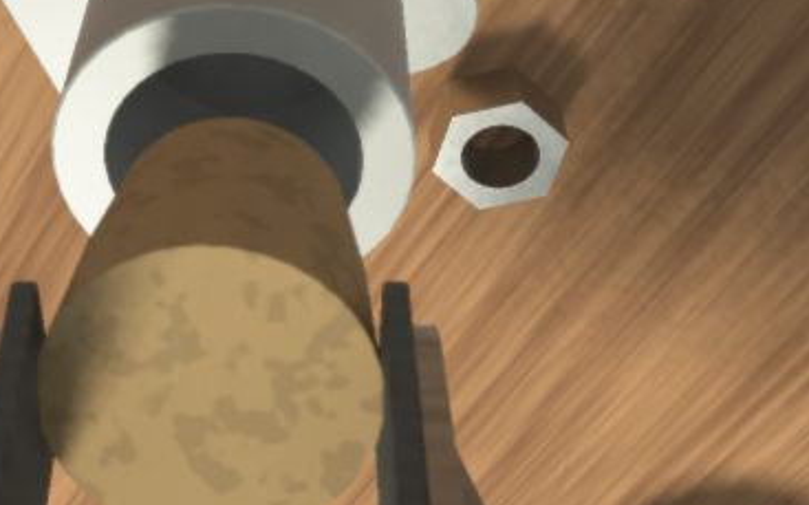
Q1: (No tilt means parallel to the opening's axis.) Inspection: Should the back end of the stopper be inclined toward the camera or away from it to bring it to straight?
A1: The back end should be inclined 10° away from the camera.
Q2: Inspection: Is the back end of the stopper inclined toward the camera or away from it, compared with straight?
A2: The back end is inclined 10° toward the camera.
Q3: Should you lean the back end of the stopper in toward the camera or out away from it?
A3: away
